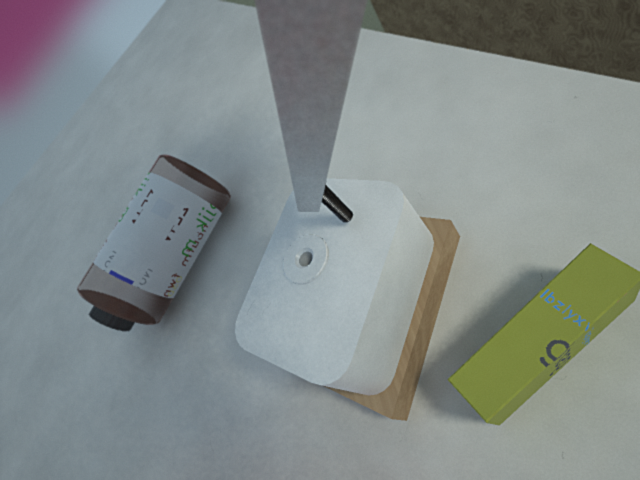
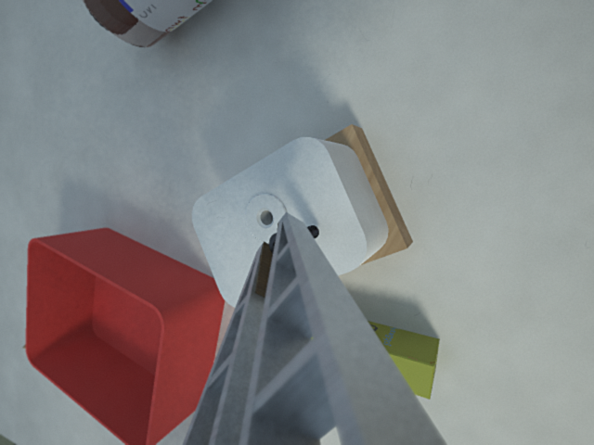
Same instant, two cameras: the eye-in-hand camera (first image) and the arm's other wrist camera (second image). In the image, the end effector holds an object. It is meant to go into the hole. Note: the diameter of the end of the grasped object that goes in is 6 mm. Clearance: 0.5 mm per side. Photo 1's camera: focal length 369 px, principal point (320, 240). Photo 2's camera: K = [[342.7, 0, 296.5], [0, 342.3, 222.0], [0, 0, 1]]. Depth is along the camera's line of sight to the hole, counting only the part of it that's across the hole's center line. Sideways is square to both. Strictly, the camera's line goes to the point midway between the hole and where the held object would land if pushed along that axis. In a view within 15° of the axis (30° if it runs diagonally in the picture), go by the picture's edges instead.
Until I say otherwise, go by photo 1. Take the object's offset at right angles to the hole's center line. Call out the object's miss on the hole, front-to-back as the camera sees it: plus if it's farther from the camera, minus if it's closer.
-5.5 mm
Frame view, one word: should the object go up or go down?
down
